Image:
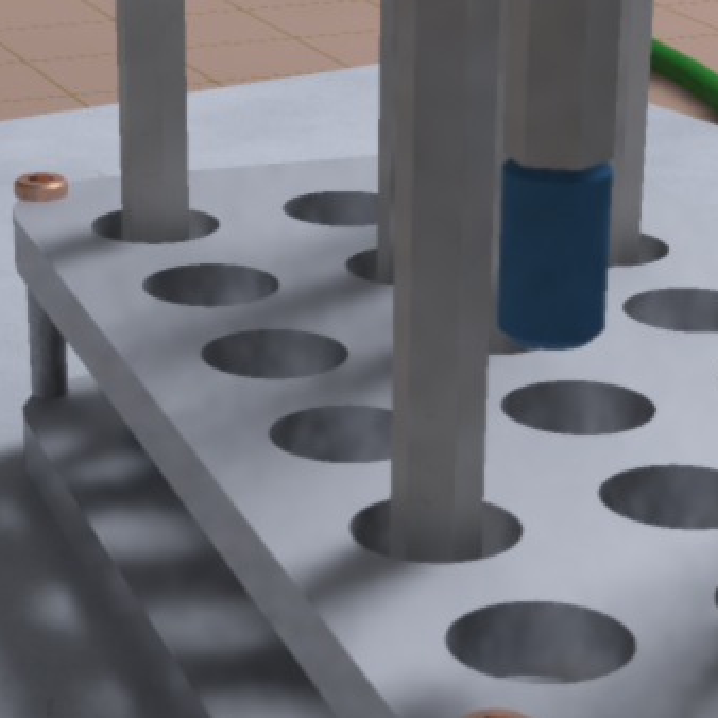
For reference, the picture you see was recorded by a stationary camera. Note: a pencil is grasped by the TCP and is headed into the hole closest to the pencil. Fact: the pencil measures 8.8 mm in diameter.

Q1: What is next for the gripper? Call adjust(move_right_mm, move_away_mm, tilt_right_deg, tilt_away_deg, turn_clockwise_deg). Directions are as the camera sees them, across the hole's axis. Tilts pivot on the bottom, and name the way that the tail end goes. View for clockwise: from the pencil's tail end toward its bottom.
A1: adjust(0.3, -1.8, 0, 0, 0)
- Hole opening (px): [540, 641]
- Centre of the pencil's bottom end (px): [550, 336]
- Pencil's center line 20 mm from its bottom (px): [560, 92]
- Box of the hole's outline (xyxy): [445, 600, 636, 684]
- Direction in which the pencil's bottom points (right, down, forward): [-0.01, 0.90, 0.43]
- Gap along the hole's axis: 27 mm
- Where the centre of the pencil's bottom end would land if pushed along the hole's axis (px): [537, 631]
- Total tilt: 0 degrees
